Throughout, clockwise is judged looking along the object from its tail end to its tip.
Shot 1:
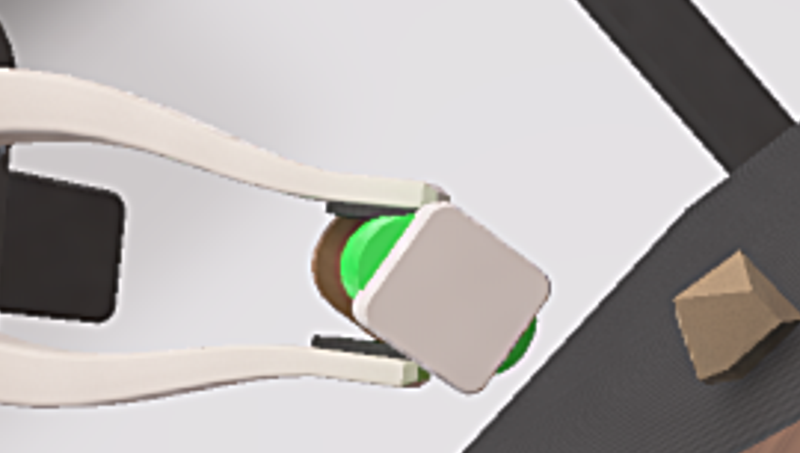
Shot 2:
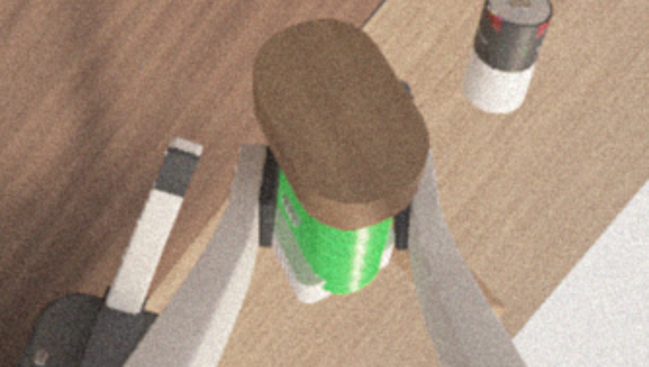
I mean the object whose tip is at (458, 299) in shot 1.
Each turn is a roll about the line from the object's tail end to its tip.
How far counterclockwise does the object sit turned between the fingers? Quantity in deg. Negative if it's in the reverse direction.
28.9
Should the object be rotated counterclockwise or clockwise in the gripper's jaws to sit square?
clockwise
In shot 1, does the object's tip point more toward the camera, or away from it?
toward
